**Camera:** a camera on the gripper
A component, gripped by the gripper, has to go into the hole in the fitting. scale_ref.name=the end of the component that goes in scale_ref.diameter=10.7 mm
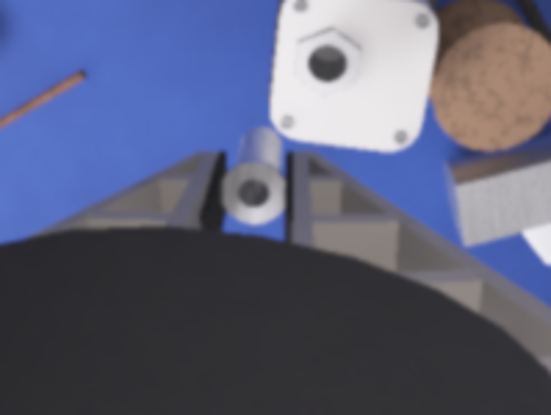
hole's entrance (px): (327, 63)
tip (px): (261, 146)
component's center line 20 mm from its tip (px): (256, 174)
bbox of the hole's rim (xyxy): [307, 44, 347, 82]
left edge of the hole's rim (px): (307, 60)
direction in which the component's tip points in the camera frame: [0.00, -0.23, 0.97]
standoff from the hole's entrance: 30 mm
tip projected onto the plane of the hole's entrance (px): (273, 102)
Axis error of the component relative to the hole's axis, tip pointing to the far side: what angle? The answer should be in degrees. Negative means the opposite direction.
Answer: 8
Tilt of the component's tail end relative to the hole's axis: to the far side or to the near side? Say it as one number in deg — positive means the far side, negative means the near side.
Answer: -8
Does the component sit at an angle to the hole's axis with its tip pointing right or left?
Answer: left
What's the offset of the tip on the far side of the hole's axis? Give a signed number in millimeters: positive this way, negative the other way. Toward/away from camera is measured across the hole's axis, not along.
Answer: 15
